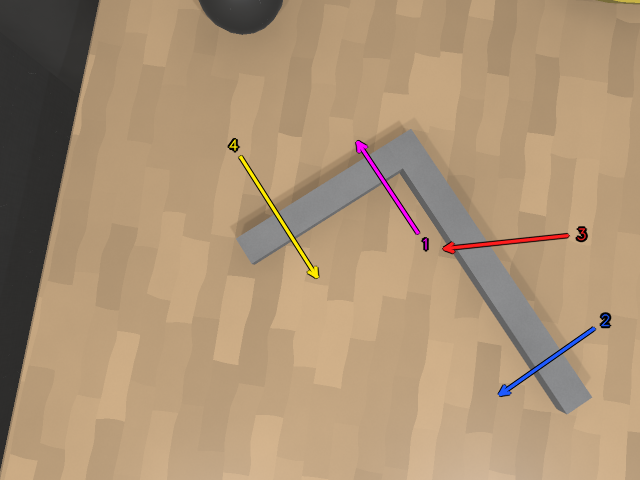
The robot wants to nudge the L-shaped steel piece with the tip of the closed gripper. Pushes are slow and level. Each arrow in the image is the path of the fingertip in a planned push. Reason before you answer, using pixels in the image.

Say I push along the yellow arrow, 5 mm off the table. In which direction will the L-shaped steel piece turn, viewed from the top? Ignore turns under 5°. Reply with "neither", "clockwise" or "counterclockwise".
Center of mass: [423, 244]
Path: [240, 157] to [316, 276]
Looking along the push, its line passes 55 mm right of the center of mass.
Pushing on the right turns it counterclockwise.
Answer: counterclockwise
